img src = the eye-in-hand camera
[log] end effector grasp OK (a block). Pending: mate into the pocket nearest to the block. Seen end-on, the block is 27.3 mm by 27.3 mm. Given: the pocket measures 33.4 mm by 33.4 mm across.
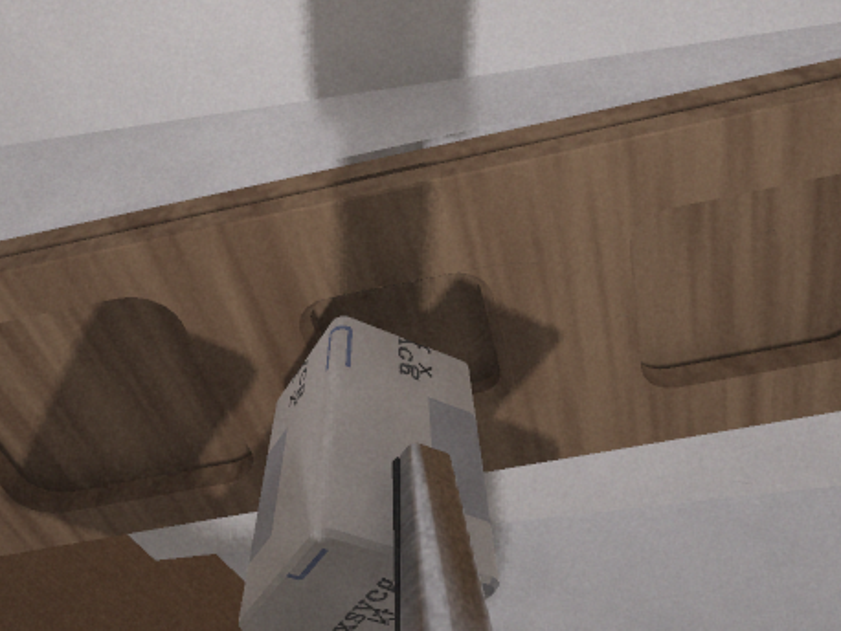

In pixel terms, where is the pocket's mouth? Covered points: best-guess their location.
(409, 355)
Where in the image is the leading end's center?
(371, 383)
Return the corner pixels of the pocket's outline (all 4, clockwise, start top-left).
(302, 311), (477, 276), (506, 396), (349, 425)
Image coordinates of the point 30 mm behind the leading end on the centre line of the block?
(367, 570)
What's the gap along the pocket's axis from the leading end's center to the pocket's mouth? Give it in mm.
7.1 mm
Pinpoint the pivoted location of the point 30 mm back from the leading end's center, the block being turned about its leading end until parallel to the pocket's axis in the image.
(368, 569)
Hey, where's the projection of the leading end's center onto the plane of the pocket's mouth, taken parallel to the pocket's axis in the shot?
(371, 351)
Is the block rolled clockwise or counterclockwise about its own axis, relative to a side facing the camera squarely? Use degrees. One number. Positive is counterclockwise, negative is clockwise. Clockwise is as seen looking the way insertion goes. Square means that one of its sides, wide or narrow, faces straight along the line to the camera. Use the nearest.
-27
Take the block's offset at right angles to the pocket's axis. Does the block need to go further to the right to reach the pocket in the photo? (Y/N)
Y
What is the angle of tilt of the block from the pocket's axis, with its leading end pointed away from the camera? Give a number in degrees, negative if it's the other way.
0
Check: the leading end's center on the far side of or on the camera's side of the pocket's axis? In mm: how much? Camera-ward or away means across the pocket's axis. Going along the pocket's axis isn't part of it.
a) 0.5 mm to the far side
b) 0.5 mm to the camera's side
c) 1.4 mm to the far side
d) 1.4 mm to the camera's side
d
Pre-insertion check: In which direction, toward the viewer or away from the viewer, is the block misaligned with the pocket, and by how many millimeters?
Toward the viewer, 1.4 mm
